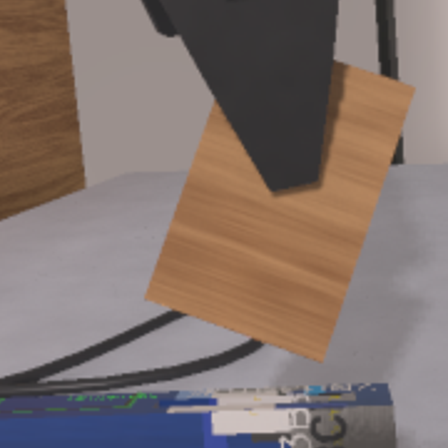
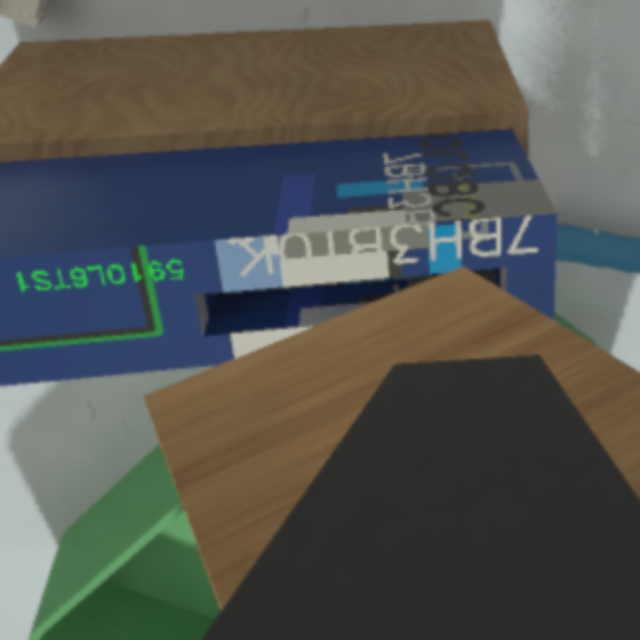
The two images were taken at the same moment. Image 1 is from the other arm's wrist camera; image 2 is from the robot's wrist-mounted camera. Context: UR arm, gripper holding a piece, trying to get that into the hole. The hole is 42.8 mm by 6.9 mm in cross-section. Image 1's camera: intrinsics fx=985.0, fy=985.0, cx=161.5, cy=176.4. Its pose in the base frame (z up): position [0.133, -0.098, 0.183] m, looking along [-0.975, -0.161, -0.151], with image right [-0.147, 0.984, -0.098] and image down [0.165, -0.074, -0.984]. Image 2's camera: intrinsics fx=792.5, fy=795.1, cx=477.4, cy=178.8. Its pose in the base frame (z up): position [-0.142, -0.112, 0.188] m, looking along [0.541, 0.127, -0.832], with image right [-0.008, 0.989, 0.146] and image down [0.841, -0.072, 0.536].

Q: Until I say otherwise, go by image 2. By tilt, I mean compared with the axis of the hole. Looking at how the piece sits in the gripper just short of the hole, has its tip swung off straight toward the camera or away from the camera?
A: Its tip has swung 12° away from the camera.
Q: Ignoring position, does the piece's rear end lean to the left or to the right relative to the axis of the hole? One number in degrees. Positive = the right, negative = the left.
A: 22
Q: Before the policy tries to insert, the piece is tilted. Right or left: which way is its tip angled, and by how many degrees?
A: Left, 22 degrees
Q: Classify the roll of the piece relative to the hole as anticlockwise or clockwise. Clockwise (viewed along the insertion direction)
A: anticlockwise
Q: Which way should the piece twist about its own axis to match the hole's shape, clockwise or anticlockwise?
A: clockwise
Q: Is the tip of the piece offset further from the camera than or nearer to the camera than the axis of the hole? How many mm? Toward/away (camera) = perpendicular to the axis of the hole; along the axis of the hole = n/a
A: nearer, 4 mm
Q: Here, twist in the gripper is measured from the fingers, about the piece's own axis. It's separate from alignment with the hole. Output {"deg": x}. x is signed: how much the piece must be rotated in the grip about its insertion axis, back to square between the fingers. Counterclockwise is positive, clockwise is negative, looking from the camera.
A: {"deg": 5}
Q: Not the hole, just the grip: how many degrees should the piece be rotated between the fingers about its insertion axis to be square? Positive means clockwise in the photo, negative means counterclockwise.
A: -5°
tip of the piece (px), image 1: (232, 330)
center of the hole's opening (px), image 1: (253, 400)
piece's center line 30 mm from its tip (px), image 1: (277, 201)
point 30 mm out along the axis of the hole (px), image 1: (243, 260)
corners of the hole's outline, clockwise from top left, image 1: (157, 399), (355, 392), (356, 400), (152, 407)
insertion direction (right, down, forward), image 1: [0.08, 1.00, 0.01]
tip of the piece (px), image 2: (321, 341)
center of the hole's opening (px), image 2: (356, 301)
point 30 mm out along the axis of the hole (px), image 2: (357, 455)
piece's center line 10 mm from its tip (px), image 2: (353, 375)
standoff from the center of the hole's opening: 14 mm
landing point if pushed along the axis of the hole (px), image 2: (325, 279)
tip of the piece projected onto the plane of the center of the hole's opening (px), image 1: (237, 396)
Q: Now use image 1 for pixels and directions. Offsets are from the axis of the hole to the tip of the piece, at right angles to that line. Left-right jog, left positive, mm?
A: -4 mm
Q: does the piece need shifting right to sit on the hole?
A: yes
